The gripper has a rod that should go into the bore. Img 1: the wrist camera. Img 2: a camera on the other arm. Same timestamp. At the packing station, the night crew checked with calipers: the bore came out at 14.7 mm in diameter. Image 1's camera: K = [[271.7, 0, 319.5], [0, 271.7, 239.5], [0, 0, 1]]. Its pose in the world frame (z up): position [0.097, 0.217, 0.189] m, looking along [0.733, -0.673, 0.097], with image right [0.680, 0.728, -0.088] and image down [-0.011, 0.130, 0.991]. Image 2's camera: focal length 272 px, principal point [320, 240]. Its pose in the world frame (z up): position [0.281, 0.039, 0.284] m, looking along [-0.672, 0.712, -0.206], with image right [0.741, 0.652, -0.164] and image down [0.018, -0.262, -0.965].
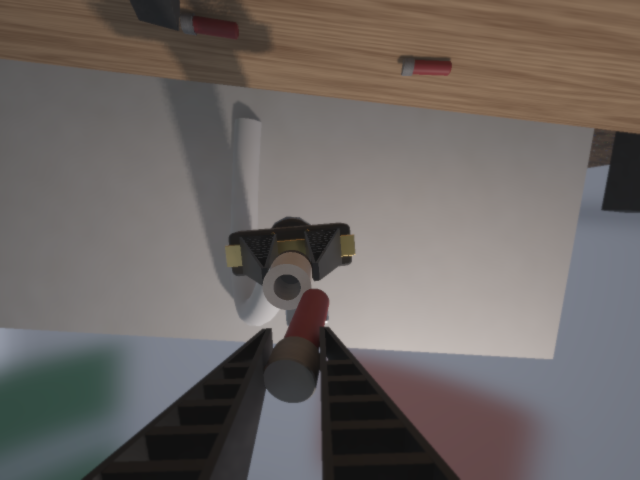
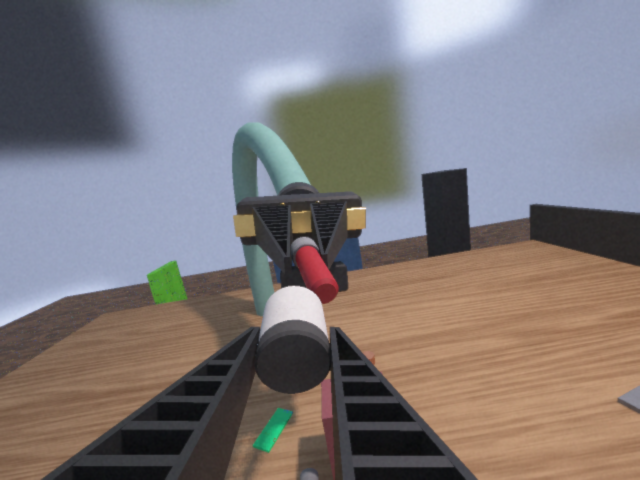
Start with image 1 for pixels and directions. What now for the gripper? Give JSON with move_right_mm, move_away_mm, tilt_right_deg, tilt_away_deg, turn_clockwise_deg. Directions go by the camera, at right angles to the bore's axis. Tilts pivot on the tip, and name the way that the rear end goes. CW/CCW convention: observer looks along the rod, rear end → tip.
{"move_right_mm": -15.7, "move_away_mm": -1.2, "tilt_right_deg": 8, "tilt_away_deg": -6, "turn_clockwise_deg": 0}
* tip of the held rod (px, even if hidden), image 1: [315, 299]
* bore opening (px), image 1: [287, 287]
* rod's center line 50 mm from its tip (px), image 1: [291, 372]
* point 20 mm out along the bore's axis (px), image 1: [282, 303]
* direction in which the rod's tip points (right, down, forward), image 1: [0.15, -0.28, 0.95]
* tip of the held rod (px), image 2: [325, 293]
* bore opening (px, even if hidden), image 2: [293, 312]
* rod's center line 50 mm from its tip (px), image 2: [304, 252]
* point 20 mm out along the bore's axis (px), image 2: [293, 291]
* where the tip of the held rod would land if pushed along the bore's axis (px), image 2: [327, 302]
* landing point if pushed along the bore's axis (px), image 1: [315, 293]
